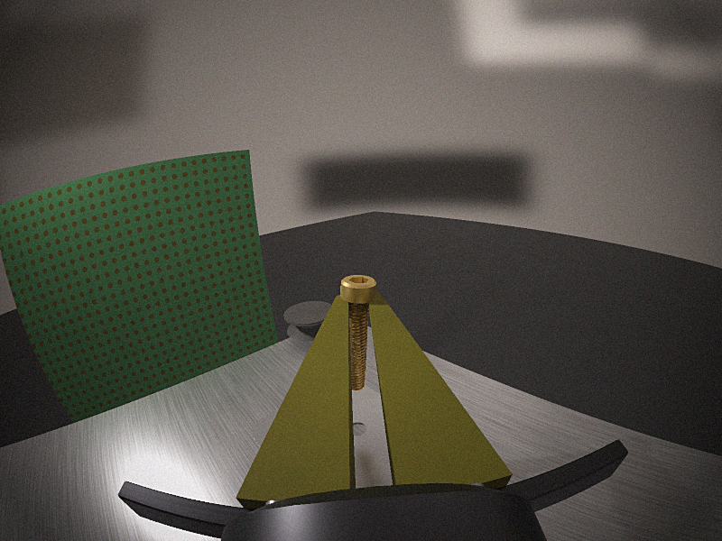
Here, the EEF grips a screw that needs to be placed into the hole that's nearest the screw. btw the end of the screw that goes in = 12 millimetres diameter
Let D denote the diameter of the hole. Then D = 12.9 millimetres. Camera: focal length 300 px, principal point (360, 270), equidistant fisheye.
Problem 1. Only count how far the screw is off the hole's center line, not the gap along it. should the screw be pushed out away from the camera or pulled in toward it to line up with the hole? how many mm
pulled in toward the camera, 3.1 mm
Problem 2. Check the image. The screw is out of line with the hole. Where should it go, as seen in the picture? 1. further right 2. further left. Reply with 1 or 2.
2
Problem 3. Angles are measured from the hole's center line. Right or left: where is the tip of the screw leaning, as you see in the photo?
left
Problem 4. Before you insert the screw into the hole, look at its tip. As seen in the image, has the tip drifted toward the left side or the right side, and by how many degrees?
The left side, 6 degrees
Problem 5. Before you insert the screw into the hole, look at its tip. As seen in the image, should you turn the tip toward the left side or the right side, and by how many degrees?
The right side, 6 degrees
